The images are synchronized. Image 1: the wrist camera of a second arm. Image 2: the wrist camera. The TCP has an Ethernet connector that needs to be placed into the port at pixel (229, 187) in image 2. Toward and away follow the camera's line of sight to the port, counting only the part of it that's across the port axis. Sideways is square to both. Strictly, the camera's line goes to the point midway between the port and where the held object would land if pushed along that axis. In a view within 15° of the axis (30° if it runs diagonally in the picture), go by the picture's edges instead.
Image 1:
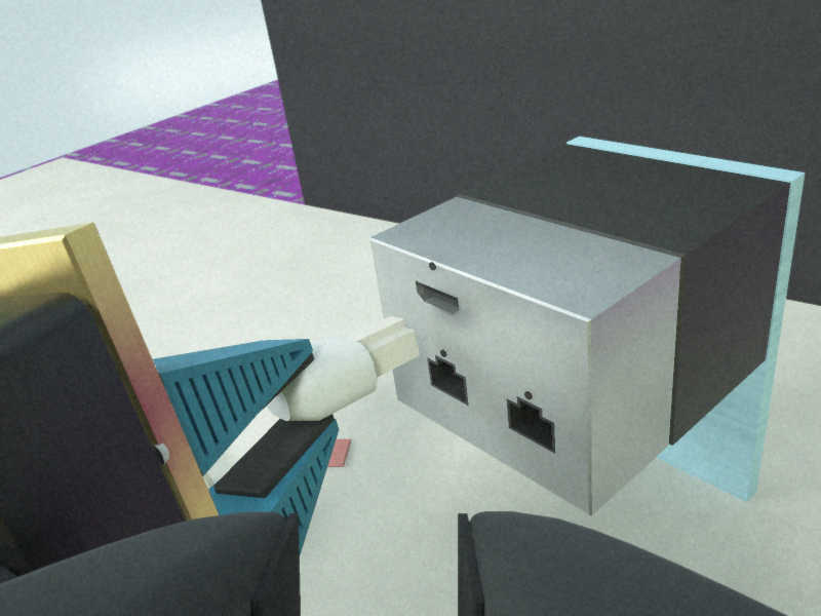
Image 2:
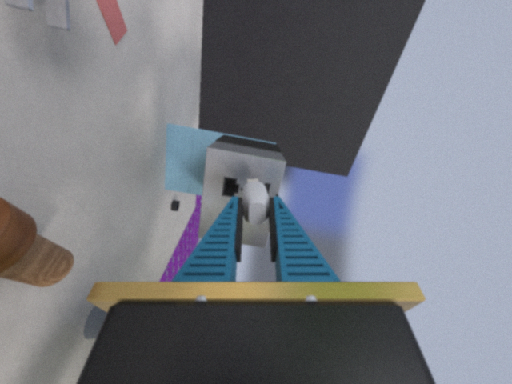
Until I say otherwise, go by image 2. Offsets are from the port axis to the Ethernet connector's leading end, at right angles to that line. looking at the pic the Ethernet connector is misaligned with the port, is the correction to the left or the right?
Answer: to the left
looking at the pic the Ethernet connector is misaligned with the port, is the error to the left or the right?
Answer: to the right
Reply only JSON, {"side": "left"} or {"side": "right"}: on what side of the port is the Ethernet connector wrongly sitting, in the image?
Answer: {"side": "right"}
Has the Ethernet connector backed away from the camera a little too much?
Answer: No
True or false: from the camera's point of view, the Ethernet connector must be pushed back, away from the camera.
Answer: True
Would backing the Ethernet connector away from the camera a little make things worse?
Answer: No
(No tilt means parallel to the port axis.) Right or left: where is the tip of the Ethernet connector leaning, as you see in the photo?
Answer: left
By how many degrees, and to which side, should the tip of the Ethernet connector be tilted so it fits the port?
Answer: 4° to the right
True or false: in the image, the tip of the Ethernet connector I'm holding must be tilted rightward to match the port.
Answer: True
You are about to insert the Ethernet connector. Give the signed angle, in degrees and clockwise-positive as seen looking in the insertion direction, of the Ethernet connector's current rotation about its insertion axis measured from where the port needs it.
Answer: -10°
